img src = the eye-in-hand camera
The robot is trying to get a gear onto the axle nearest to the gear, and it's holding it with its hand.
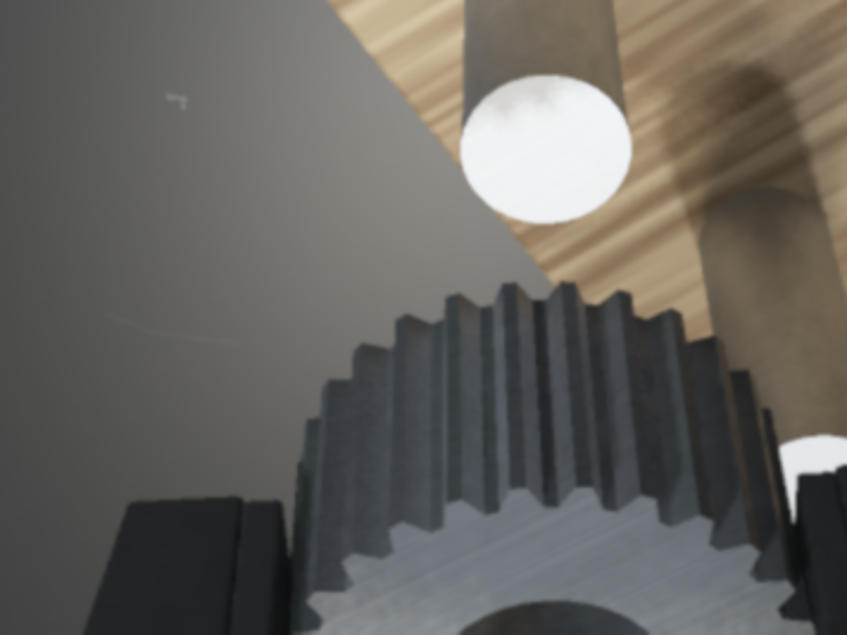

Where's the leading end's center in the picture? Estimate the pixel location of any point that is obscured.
[539, 472]

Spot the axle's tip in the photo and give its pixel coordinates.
[545, 150]

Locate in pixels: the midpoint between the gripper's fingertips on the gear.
[543, 569]

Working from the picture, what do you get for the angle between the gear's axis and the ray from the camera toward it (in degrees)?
43.9

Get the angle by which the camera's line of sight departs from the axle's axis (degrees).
31.2

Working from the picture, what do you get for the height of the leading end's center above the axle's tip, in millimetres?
37.6

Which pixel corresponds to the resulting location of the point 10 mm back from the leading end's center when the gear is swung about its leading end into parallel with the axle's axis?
[543, 594]

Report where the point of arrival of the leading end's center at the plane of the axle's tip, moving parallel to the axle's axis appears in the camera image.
[526, 136]

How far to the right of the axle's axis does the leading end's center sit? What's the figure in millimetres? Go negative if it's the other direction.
-1.4

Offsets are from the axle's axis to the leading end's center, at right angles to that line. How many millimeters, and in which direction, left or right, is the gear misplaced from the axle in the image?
1.4 mm, left

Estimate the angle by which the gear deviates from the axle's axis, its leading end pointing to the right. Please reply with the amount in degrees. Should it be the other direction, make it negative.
-0.7

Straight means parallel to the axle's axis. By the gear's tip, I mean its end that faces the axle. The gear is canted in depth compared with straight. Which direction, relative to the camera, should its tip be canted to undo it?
Away from the camera

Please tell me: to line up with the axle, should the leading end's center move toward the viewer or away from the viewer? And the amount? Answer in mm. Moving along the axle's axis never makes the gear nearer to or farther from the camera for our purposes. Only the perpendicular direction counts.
1.3 mm away

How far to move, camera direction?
1.3 mm away from the camera.
